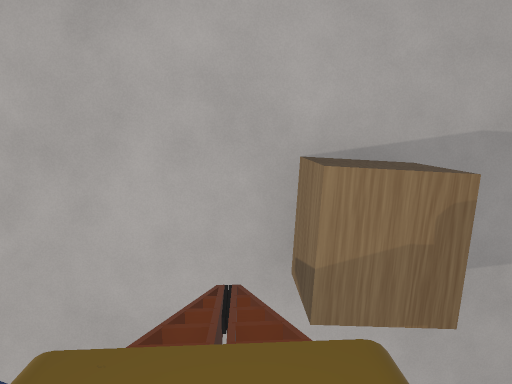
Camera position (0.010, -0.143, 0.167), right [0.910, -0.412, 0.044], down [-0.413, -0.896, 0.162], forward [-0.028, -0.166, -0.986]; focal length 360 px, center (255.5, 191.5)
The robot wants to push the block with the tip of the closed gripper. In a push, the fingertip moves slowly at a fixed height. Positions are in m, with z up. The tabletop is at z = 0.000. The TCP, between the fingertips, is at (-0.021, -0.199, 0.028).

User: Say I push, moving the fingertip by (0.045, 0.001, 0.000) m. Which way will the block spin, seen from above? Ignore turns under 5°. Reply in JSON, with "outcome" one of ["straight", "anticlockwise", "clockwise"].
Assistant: {"outcome": "straight"}

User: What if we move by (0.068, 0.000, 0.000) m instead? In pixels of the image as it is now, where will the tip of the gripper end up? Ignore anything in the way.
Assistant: (382, 223)
